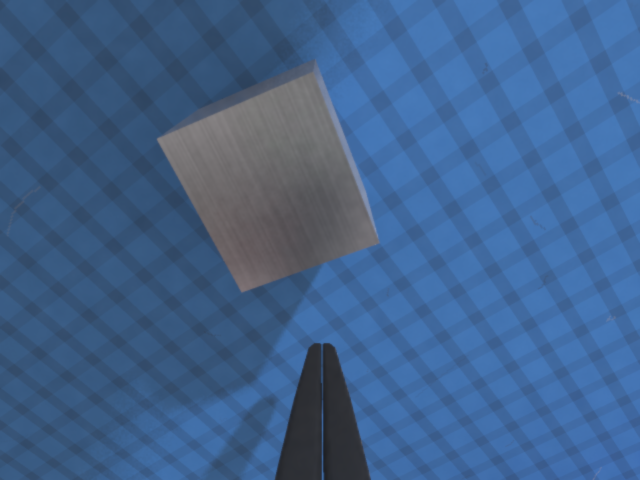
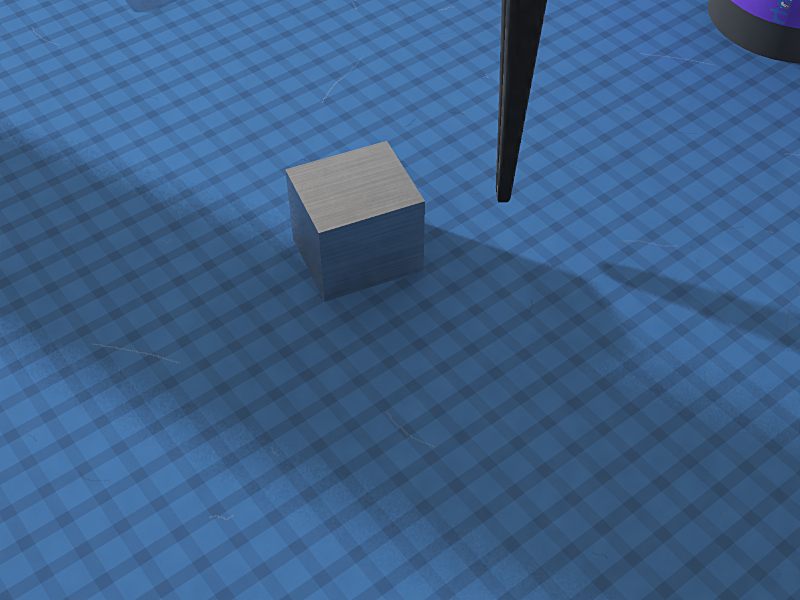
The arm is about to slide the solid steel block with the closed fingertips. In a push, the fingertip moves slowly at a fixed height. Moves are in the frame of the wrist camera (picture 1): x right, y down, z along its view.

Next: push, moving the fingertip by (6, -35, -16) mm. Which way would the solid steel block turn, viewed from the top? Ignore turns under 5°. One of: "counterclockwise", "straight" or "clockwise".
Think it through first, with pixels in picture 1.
The push goes from (321, 348) to (348, 199).
In picture 1, it goes mostly up.
The center of mass is at (280, 169).
The push's line passes right of the center of mass.
Pushing up, right of the center of mass, turns it counterclockwise.
Answer: counterclockwise
